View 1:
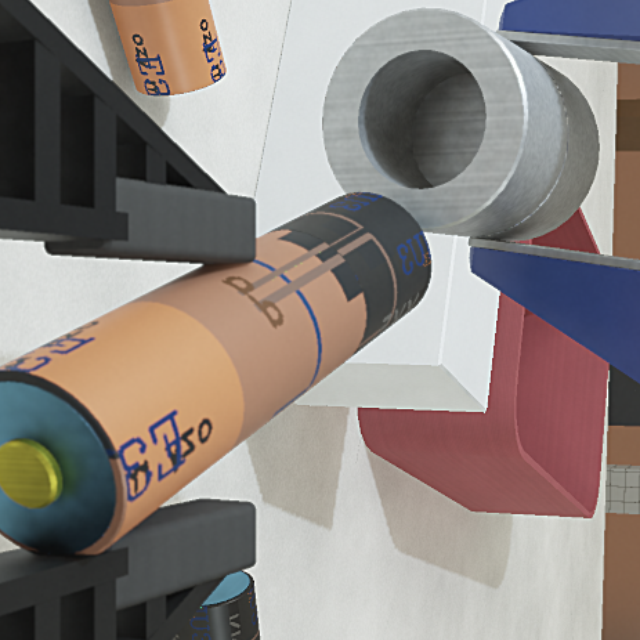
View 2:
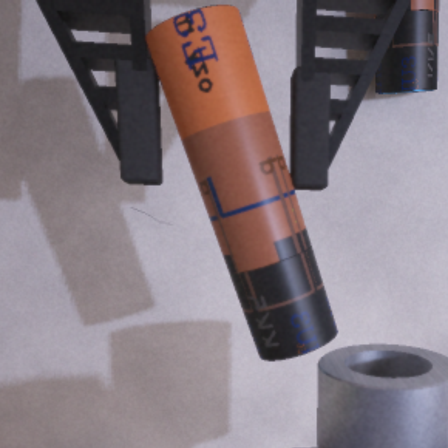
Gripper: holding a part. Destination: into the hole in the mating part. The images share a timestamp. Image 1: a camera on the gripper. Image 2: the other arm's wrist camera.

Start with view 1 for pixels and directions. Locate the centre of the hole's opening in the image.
[421, 119]
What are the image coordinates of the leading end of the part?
[371, 256]
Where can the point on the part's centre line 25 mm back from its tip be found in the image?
[275, 317]
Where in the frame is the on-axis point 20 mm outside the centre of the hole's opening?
[354, 96]
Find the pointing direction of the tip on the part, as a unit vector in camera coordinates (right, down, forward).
[0.29, -0.33, 0.90]
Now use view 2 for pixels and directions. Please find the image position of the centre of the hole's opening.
[388, 363]
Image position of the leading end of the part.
[299, 344]
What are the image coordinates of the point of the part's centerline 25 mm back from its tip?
[262, 234]
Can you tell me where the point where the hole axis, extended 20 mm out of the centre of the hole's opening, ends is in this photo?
[393, 271]
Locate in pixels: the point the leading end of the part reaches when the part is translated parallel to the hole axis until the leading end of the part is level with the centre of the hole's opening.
[299, 357]
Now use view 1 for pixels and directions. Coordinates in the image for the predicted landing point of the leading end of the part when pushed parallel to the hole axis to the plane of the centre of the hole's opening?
[380, 257]
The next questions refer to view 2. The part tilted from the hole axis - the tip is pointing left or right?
right
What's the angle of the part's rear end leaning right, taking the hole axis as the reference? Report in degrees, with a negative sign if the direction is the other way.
-18
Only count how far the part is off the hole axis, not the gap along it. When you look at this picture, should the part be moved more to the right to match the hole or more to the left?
right
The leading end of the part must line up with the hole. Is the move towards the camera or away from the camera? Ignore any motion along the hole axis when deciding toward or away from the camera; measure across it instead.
towards
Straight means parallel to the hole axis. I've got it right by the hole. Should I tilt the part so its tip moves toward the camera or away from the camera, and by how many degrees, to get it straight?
Tip toward the camera, 2°
